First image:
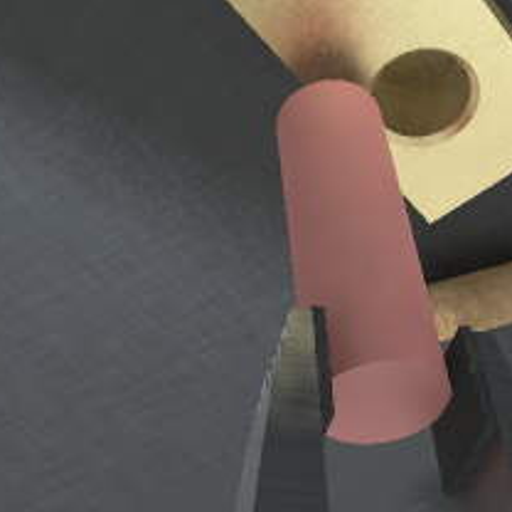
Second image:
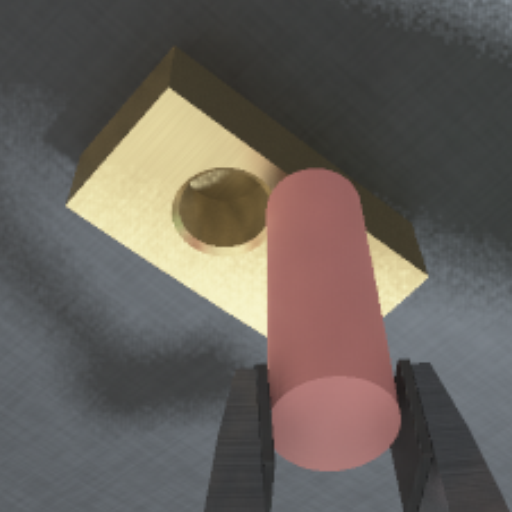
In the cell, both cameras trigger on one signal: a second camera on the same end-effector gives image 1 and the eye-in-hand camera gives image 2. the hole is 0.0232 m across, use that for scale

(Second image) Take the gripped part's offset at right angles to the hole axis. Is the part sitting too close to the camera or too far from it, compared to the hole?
Too close
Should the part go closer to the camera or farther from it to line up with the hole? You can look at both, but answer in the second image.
Farther
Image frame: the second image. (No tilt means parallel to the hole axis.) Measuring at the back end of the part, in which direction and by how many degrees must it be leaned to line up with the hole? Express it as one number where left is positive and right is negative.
-2°
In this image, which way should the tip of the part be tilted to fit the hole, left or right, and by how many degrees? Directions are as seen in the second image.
Left, 2 degrees
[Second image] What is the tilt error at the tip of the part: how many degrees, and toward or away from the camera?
3° away from the camera
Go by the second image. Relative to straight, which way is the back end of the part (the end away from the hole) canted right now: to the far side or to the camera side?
Camera side
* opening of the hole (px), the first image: [423, 99]
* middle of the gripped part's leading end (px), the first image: [328, 123]
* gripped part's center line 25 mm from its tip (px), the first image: [343, 200]
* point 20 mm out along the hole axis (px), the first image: [439, 151]
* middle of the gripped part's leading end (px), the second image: [313, 210]
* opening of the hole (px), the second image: [224, 213]
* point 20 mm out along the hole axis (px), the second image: [224, 259]
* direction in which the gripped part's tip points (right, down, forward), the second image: [0.06, -0.35, 0.93]
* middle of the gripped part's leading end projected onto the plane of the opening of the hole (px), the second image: [311, 194]
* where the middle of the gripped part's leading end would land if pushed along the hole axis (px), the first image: [325, 104]
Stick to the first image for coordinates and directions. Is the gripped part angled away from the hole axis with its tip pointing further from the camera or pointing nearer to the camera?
nearer
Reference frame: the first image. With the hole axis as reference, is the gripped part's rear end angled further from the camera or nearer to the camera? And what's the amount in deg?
further, 3 degrees
